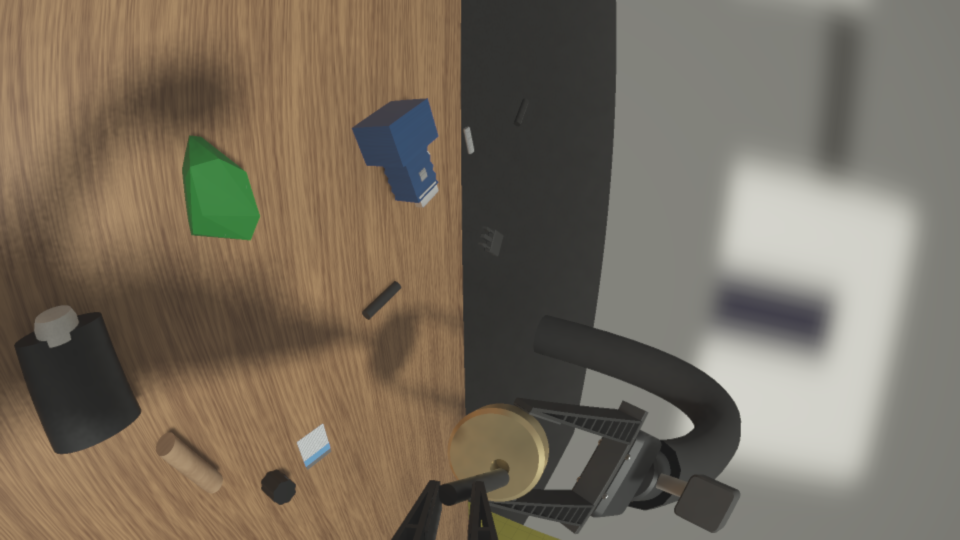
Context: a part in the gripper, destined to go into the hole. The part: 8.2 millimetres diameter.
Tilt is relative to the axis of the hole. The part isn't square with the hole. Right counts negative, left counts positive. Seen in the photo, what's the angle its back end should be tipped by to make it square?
-13°
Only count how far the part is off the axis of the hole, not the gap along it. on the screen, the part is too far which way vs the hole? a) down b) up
b
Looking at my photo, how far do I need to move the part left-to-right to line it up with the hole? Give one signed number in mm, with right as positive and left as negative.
-7 mm
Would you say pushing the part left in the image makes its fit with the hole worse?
No
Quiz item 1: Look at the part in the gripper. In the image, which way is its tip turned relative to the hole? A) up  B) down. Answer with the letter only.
B
